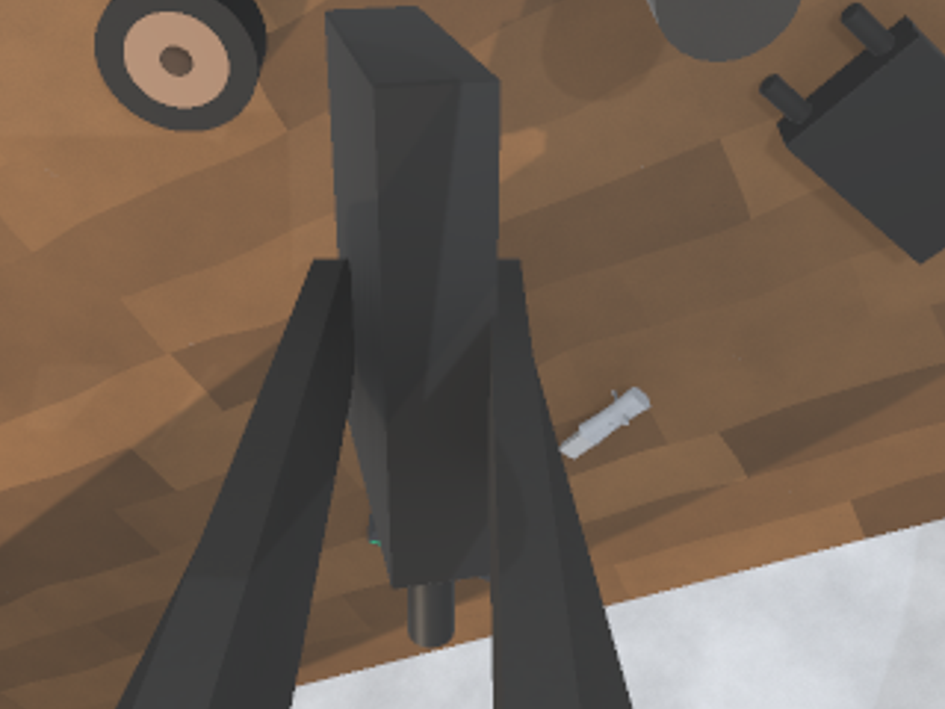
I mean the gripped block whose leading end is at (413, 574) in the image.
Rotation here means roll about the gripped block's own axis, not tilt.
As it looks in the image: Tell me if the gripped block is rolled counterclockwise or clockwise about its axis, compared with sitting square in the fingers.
Counterclockwise
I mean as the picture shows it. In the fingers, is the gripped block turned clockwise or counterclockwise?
Counterclockwise
